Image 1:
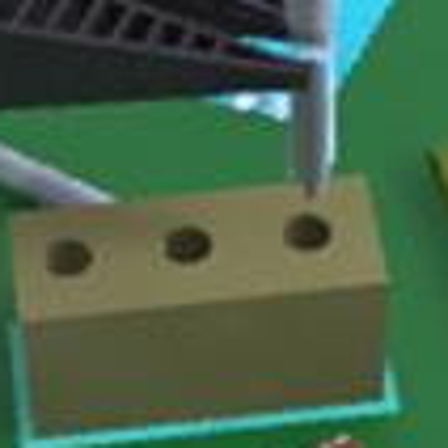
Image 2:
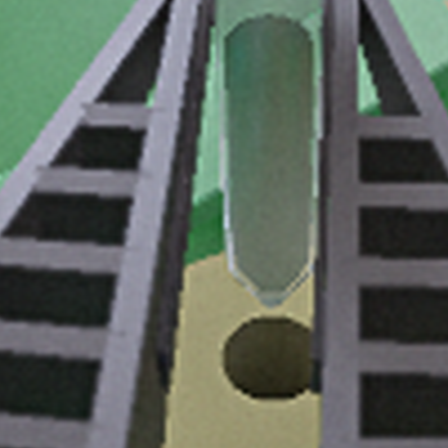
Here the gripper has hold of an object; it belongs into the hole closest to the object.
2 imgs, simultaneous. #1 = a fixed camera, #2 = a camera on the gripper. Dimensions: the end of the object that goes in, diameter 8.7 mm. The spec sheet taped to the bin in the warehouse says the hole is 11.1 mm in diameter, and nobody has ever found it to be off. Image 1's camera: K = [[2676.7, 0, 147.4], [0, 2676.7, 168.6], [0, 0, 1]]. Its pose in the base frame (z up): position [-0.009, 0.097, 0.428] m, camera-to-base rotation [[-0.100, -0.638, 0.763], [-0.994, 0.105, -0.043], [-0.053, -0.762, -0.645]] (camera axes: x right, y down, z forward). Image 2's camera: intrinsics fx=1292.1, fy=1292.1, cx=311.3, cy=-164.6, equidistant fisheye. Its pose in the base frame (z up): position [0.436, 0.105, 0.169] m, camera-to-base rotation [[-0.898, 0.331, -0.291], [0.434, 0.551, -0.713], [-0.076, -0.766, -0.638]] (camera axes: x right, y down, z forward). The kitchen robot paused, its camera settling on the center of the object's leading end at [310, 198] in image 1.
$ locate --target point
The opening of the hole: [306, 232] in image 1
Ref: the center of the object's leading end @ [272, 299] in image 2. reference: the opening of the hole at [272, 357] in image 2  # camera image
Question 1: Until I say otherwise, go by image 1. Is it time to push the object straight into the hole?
Yes. It's lined up and straight, so guide it straight in.
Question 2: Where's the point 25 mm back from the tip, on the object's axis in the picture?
[310, 115]
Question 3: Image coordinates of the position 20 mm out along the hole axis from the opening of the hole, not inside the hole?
[306, 168]
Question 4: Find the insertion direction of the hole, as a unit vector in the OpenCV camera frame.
[0.04, 0.69, 0.72]
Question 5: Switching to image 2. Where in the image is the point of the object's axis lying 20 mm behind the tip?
[270, 182]
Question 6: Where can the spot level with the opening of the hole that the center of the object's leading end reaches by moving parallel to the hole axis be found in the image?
[272, 351]
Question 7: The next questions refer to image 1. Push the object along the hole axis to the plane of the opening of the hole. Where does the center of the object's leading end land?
[309, 233]
